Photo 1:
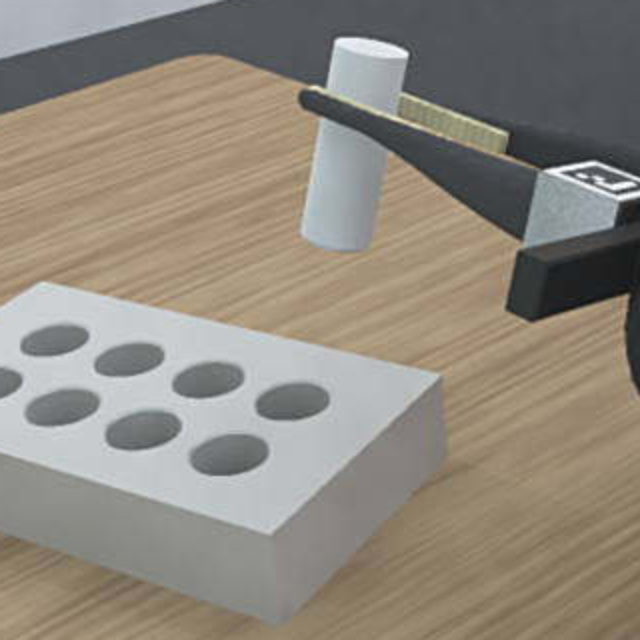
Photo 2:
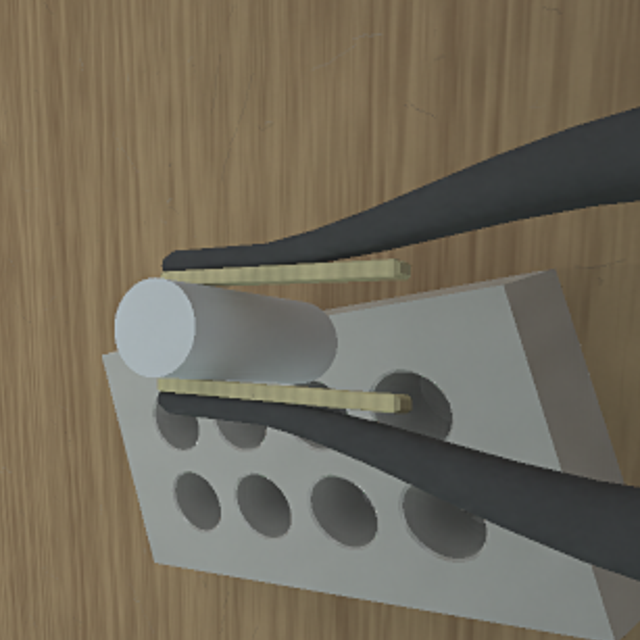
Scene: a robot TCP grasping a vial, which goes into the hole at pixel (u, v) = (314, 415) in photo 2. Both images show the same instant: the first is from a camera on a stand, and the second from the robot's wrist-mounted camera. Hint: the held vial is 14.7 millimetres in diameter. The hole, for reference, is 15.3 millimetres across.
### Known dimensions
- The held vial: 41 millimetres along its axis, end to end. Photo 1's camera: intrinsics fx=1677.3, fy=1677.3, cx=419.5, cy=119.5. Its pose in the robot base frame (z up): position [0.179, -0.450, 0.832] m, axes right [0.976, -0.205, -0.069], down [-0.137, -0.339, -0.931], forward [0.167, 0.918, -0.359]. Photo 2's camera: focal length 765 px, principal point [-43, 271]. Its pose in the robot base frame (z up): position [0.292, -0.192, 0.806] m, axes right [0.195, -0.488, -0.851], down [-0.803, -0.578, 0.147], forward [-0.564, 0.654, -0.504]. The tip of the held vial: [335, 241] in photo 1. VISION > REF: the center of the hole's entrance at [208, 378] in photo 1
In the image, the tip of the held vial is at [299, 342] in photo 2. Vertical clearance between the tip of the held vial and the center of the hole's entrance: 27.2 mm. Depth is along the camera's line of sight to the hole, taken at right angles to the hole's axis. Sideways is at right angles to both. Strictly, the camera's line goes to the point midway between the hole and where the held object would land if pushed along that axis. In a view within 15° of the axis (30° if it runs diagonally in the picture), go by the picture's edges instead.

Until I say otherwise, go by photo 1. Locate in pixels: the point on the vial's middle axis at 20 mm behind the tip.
[352, 148]
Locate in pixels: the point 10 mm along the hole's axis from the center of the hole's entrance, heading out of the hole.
[202, 335]
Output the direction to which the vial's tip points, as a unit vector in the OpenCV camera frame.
[-0.19, 0.95, 0.24]
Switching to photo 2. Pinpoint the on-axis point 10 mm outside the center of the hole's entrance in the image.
[285, 426]
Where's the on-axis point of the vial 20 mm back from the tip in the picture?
[235, 335]
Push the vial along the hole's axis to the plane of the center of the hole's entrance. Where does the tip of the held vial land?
[385, 315]
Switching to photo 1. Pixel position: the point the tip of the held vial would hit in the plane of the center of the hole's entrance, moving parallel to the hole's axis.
[346, 357]
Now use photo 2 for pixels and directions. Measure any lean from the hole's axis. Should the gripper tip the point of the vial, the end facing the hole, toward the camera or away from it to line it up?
Toward the camera
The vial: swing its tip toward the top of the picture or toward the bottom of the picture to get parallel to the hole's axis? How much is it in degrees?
up, 11 degrees
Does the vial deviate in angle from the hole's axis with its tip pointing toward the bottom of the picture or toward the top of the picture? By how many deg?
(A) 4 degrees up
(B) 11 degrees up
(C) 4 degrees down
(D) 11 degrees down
D
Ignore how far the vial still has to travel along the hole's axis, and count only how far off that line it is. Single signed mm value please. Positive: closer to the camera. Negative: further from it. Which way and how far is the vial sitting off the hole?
26
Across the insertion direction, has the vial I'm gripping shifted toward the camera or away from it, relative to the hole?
It has shifted toward the camera.
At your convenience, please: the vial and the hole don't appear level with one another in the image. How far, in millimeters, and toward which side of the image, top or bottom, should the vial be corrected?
Toward the bottom, 14 mm
